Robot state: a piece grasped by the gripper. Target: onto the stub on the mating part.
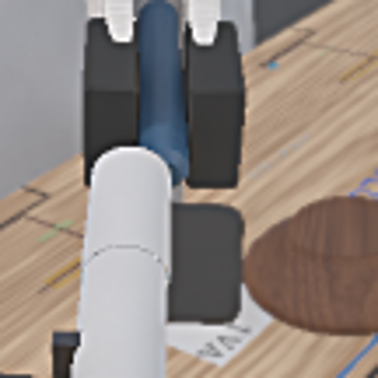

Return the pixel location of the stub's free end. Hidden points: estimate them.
(164, 175)

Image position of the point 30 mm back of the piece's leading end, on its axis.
(122, 314)

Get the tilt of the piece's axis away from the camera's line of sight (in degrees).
36 degrees

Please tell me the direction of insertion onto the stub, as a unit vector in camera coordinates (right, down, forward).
[-0.06, -0.64, 0.77]

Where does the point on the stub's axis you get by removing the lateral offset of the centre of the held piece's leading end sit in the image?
(164, 181)

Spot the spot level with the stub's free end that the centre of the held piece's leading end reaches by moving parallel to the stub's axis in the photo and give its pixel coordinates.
(131, 171)

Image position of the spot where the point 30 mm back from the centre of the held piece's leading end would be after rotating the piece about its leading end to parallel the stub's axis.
(131, 317)

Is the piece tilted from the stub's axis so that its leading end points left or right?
Right

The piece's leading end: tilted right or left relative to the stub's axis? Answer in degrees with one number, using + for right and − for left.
2

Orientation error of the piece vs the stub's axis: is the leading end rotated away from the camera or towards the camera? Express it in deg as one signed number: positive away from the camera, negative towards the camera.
1
